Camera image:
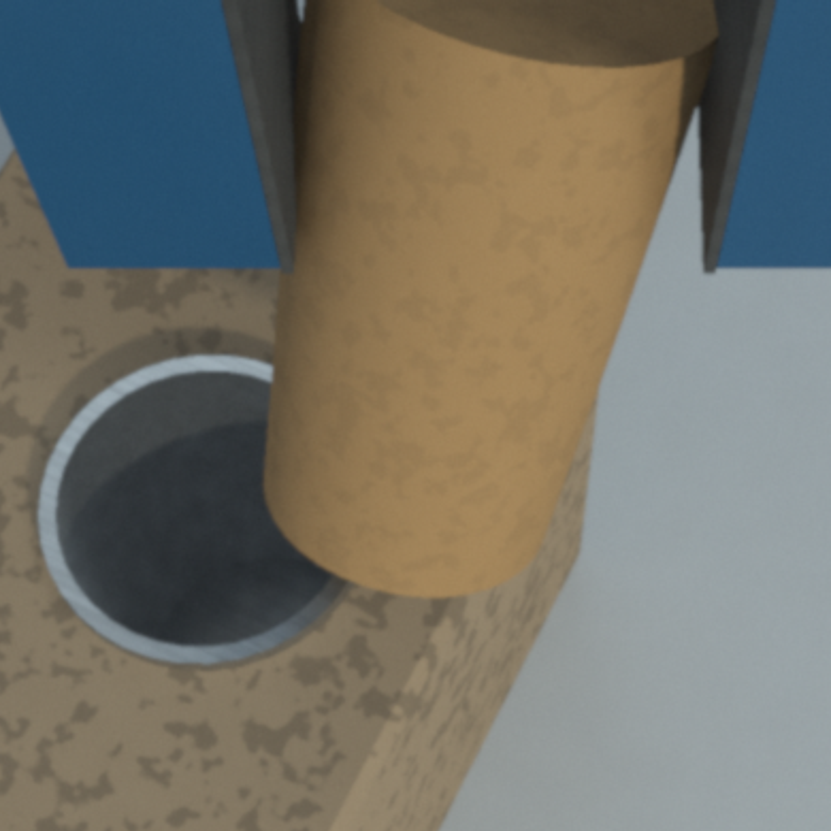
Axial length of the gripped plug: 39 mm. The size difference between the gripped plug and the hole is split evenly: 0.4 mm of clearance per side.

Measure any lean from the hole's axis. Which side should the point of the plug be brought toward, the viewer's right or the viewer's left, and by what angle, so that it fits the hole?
The viewer's right, 18°
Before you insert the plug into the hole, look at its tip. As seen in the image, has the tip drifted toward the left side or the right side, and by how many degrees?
The left side, 18 degrees
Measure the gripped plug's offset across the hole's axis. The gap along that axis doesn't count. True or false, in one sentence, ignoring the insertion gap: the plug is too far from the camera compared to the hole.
False, it is not too far from the camera.
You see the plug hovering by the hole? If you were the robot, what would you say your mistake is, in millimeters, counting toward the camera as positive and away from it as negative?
+7.6 mm
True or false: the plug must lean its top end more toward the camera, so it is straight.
True
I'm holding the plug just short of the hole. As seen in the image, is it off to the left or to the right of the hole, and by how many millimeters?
To the right, 14.7 mm
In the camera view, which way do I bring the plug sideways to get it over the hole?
To the left
